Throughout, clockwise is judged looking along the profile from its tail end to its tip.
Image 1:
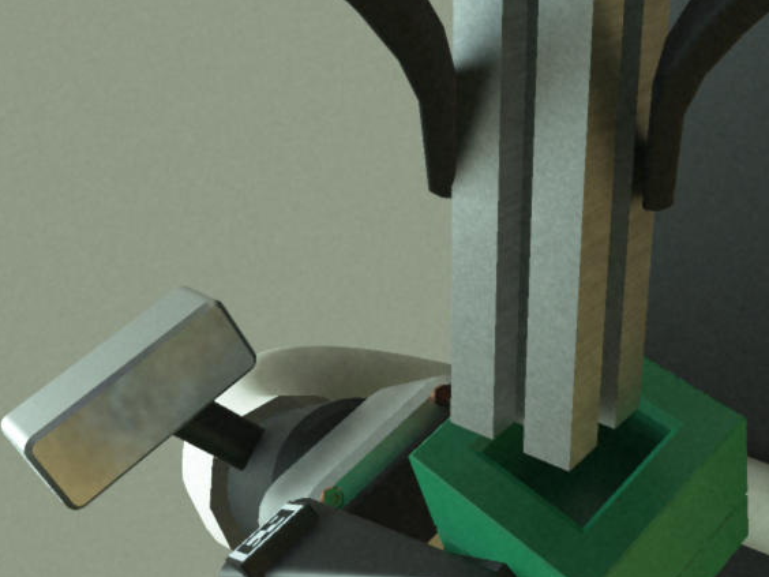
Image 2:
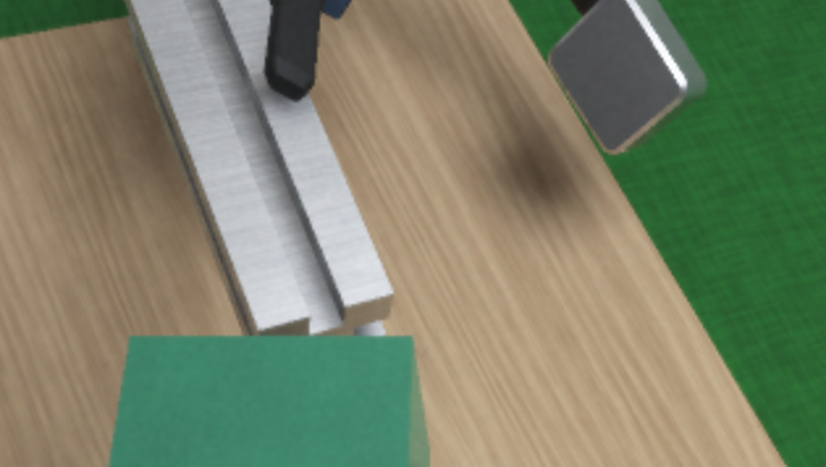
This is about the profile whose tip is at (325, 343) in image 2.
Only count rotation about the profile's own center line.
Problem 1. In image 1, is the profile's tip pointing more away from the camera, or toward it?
away

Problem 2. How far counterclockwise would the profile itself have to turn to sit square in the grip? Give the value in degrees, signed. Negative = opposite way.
+28

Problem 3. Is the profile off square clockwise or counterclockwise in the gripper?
clockwise

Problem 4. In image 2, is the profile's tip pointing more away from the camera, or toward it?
toward
